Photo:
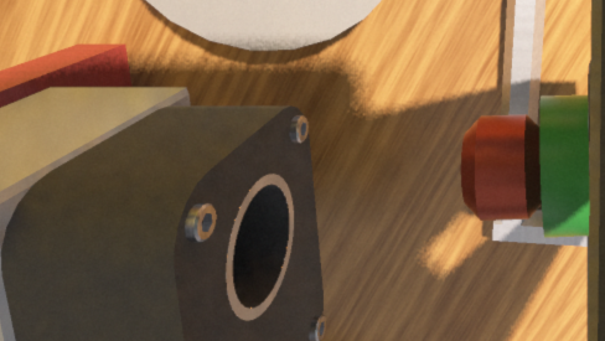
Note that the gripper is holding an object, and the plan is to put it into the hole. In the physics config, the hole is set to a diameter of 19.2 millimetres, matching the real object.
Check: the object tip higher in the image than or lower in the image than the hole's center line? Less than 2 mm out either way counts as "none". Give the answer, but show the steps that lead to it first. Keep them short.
Tip at (466, 167), hole at (263, 244)
Gap along the axis ≈ 32.2 mm
Pushed straight in, it lands at (290, 167)
Its miss has a component of 76.9 px up in the image
Scale that way ≈ 6.08 px/mm
Offset = 76.9 / 6.08 = 12.6 mm
So: higher

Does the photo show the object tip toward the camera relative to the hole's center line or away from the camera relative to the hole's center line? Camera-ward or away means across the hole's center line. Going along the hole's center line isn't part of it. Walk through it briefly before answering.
Tip at (466, 167), hole at (263, 244)
Gap along the axis ≈ 32.2 mm
Pushed straight in, it lands at (290, 167)
Its miss has a component of 16.6 px away from the camera
Scale that way ≈ 2.55 px/mm
Offset = 16.6 / 2.55 = 6.5 mm
So: away

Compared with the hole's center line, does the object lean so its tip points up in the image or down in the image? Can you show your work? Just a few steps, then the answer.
Tip at (466, 167)
20 mm back along its center line: (575, 163)
If it were straight, that would be at (575, 167)
The difference has a component of 4.2 px up in the image
At about 5.64 px/mm, that's 4.2 / 5.64 = 0.7 mm
Its rear end leans asin(0.7 / 20) = 2° that way, so its tip points down in the image
So: down

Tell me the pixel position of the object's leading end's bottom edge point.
(466, 205)

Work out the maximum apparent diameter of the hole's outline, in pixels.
126

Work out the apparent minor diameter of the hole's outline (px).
52

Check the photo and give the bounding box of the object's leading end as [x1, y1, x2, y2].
[460, 131, 472, 204]

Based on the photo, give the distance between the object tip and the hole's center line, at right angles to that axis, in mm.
14.2

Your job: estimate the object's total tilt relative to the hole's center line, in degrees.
2
